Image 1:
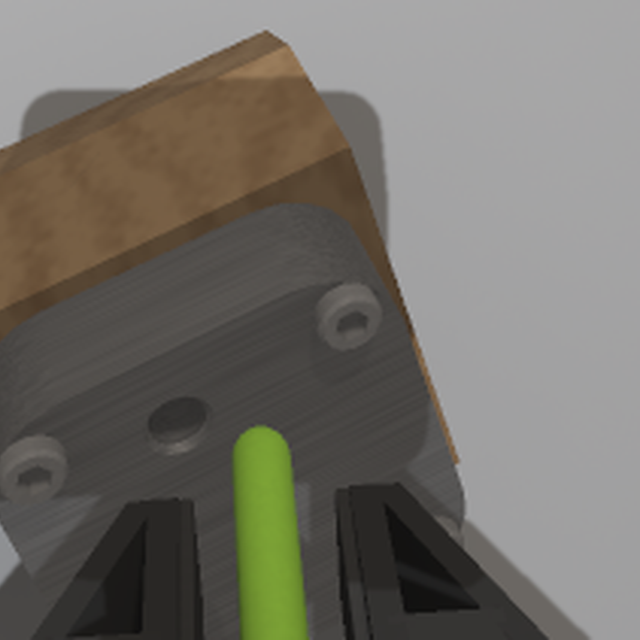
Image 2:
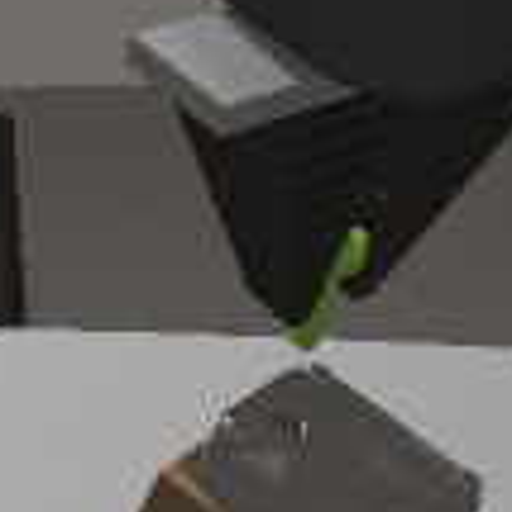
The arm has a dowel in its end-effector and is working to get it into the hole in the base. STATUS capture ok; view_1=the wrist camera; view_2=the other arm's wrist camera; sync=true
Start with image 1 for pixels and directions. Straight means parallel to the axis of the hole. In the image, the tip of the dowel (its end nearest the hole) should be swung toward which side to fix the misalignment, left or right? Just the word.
left
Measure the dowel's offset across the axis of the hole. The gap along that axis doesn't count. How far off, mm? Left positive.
-7 mm
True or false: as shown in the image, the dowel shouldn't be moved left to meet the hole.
False
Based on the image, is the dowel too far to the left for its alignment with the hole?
No
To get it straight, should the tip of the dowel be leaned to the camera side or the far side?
Lean it 4° to the camera side.
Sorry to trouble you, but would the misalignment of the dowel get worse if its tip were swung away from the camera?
Yes
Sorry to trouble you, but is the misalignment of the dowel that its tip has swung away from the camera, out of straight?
Yes
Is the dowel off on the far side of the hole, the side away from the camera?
No
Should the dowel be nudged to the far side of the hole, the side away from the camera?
Yes
